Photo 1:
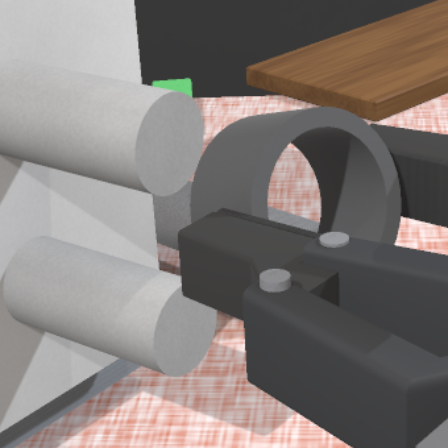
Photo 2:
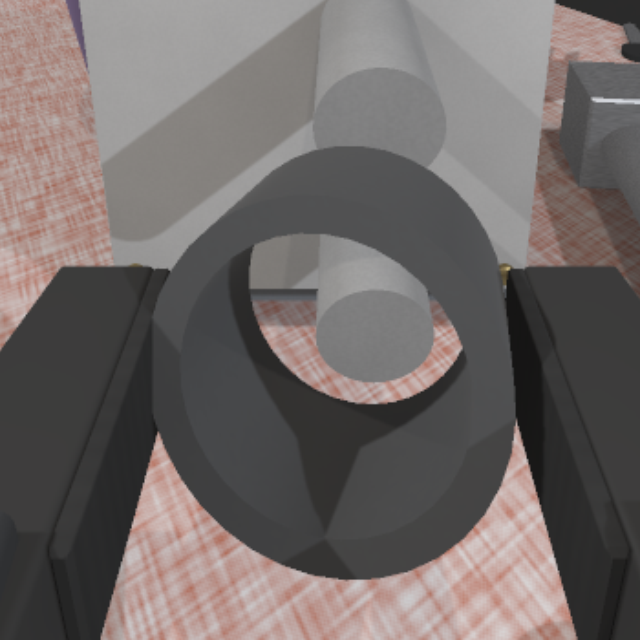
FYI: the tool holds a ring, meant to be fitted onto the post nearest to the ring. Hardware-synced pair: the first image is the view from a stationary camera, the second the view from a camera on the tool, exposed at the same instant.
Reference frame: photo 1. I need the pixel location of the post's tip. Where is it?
[170, 144]

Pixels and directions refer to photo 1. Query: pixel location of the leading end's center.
[264, 206]

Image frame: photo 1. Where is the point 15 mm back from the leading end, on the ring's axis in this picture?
[317, 204]

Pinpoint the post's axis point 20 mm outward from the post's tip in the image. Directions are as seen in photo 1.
[253, 163]

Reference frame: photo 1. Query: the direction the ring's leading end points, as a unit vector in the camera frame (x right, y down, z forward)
[-0.56, -0.05, 0.83]

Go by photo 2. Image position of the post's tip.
[379, 128]

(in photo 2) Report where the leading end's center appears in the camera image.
[356, 288]

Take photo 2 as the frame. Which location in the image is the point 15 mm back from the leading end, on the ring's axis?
[327, 363]

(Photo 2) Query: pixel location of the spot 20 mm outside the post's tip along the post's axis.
[390, 214]

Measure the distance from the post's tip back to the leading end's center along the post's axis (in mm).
25 mm

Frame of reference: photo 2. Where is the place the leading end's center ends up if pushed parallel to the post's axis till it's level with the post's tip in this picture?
[352, 162]

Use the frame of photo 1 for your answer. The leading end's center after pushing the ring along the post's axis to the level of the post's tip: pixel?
[159, 180]

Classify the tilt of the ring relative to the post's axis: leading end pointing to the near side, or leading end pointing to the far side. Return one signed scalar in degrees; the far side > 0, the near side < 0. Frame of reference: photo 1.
19

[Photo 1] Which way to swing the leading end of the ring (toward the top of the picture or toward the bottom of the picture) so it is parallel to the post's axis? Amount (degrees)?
Up, 10 degrees

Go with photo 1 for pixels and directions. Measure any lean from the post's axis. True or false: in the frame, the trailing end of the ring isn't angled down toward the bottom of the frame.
True

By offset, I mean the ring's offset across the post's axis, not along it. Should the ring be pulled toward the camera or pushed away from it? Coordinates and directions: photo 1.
pushed

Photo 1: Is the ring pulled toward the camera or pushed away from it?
pulled

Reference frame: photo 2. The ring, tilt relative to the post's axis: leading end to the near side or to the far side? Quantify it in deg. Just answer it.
Far side, 19 degrees
